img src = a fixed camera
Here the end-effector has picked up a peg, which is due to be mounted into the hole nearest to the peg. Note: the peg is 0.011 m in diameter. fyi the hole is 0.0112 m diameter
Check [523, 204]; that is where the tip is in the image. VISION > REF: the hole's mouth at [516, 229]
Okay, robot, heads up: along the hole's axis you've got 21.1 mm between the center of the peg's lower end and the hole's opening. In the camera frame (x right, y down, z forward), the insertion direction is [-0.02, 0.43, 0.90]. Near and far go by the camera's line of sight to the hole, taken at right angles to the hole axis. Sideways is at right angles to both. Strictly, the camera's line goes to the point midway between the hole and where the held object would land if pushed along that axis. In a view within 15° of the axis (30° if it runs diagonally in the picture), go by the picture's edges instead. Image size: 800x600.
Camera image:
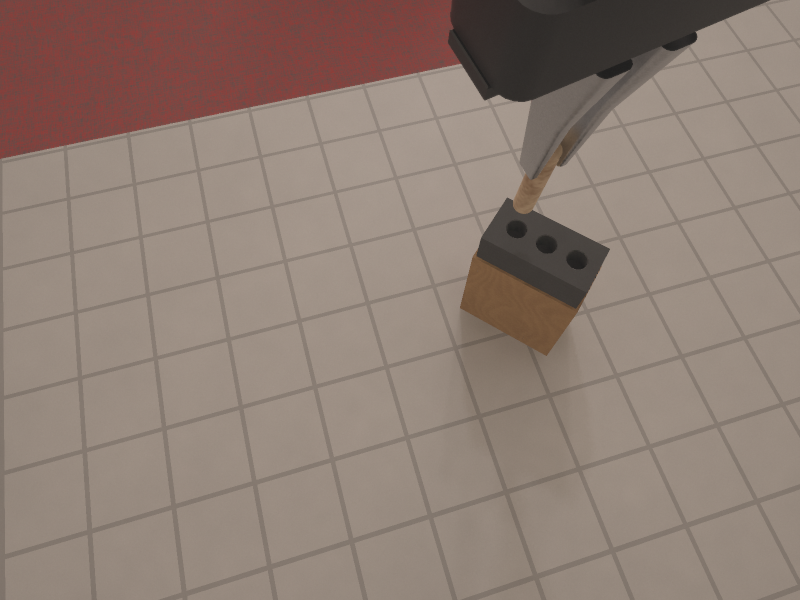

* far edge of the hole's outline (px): [519, 220]
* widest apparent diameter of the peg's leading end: 21 px
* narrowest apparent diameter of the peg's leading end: 19 px
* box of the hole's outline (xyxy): [506, 220, 527, 237]
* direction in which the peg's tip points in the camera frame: [-0.03, 0.31, 0.95]
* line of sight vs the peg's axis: 30 degrees
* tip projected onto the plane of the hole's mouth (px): [515, 226]
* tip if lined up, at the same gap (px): [524, 207]

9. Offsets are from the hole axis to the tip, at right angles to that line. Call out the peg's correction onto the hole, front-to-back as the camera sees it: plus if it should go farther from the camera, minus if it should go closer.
-1.6 mm

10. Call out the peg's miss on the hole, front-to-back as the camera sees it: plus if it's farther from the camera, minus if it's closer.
+1.6 mm

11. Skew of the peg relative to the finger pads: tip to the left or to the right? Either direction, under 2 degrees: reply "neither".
neither

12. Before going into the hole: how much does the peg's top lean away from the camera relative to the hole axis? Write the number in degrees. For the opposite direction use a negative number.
-6

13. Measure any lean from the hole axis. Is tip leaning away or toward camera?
away
